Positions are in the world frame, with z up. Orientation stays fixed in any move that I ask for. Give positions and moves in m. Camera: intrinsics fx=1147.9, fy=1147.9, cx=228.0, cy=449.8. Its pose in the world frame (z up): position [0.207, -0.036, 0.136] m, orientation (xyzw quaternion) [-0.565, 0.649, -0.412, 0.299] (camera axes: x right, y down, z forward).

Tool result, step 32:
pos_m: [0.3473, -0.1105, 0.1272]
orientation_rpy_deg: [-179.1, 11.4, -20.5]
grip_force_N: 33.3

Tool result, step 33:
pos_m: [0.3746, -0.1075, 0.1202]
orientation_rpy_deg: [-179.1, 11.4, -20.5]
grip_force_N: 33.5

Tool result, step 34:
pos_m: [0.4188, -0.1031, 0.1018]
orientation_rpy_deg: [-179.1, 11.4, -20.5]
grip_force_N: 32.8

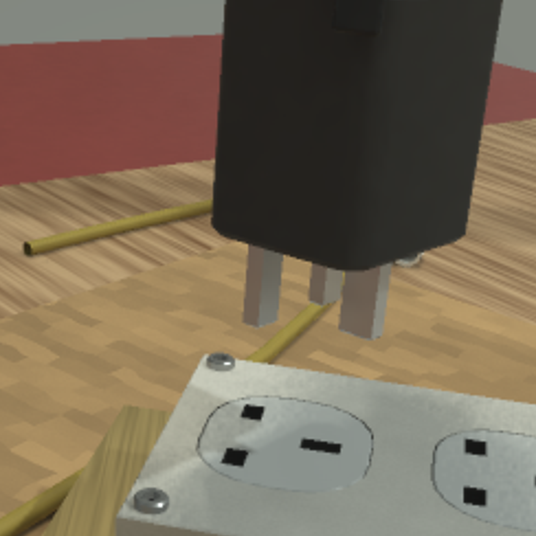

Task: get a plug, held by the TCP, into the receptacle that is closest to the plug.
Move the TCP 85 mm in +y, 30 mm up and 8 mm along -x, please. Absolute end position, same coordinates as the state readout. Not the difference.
[0.4108, -0.0181, 0.1318]
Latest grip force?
32.8 N
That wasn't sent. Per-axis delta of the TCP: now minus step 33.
[0.0442, 0.0044, -0.0184]
